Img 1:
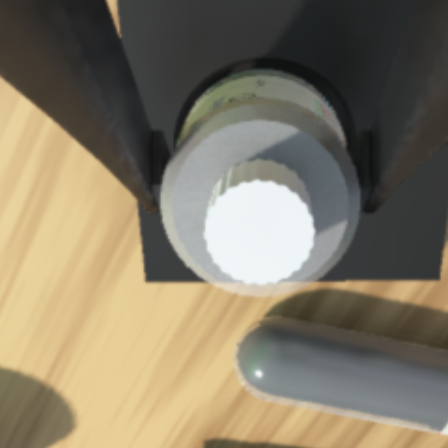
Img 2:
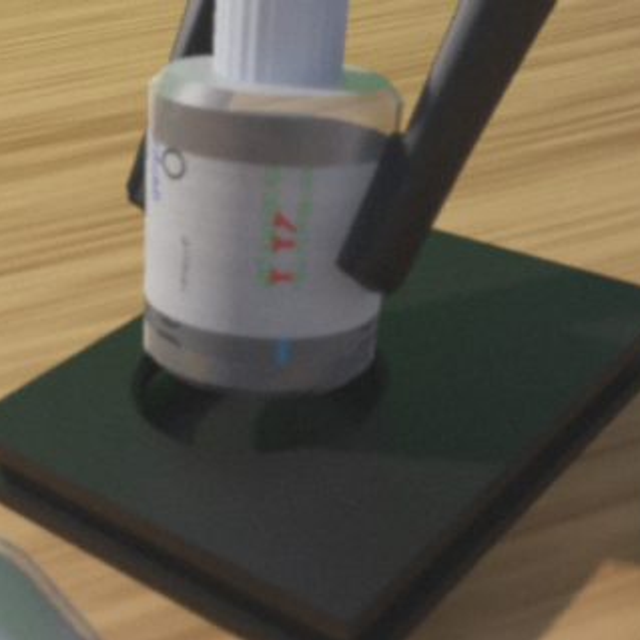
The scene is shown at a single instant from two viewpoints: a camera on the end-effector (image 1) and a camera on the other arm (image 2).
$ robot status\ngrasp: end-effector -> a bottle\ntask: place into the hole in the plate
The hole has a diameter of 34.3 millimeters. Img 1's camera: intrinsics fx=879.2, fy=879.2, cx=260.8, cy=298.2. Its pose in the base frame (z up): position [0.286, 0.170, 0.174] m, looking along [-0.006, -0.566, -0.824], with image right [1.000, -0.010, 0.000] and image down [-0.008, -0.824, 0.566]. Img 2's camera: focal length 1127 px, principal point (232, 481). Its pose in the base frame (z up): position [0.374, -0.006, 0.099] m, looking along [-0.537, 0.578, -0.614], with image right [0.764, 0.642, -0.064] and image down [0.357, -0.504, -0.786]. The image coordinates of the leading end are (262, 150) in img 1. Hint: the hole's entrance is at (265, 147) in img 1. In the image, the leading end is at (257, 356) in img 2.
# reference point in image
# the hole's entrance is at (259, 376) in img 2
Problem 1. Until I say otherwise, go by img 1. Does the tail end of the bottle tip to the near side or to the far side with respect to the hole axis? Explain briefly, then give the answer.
If it were straight, the bottle would be seen about 25° from end-on
It's seen about 14° from end-on
Its tail end leans 25 - 14 = 11° to the near side, so its leading end points to the far side
Answer: near side
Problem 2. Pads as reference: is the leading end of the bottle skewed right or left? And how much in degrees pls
right, 1 degree
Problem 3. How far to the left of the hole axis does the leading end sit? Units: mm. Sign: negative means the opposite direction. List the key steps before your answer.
Leading end at (262, 150), hole at (265, 147)
Gap along the axis ≈ 2.8 mm
Pushed straight in, it lands at (262, 144)
Its miss has a component of 2.7 px left
Scale that way ≈ 5.02 px/mm
Offset = 2.7 / 5.02 = 0.5 mm
Answer: +0.5
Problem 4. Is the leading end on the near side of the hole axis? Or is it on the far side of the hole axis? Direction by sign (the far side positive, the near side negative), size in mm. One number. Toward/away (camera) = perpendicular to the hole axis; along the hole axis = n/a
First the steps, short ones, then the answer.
Img 1: leading end at (262, 150), hole at (265, 147)
Img 2: leading end at (257, 356), hole at (259, 376)
Let g be the gap along the axis, d the offset away from img 1's camera, and s the offset to the right in img 1
s ≈ -0.5 mm
In img 1 it looks 0.7 mm out along the axis: 0.42 g + 0.91 d = 0.7
In img 2 it looks 2.8 mm out along the axis: 0.84 g - 0.41 d - 0.35 s = 2.8
Solving: g = 2.9 mm, d = -0.5 mm
Answer: -0.5
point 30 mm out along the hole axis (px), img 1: (265, 221)
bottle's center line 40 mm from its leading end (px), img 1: (260, 213)
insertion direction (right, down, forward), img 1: [0.00, -0.57, 0.82]
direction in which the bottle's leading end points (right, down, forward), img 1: [0.01, -0.40, 0.92]
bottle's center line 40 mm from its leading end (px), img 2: (279, 54)
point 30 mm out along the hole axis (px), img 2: (247, 173)
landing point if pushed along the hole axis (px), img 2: (258, 373)
